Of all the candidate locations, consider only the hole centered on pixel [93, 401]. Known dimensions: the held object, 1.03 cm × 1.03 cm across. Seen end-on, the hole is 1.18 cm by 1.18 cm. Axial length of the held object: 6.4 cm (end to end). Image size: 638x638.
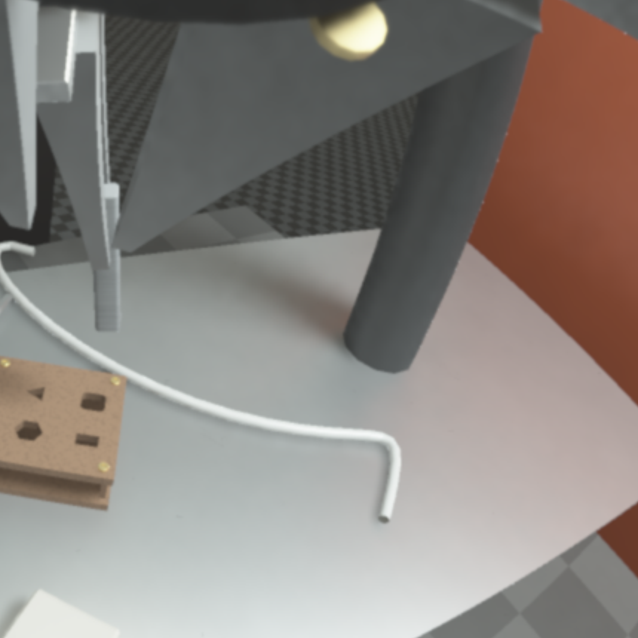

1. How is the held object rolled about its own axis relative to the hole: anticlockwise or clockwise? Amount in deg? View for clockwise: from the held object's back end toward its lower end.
4° anticlockwise

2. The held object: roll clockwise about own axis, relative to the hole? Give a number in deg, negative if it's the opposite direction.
-4

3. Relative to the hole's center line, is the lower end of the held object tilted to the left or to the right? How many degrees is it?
8° right

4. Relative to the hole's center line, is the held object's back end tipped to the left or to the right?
Left

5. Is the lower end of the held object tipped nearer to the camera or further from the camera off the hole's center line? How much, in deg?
2° further

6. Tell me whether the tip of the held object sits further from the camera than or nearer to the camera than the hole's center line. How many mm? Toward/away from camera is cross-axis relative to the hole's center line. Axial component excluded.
9 mm nearer

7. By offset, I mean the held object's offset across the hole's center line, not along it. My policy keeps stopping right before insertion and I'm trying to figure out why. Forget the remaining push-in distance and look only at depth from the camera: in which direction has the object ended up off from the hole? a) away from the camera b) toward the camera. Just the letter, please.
b
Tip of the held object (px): [108, 324]
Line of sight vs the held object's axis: 50°
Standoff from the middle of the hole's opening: 56 mm
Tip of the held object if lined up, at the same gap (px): [107, 310]
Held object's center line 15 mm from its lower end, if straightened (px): [112, 295]
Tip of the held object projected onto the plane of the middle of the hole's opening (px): [93, 415]
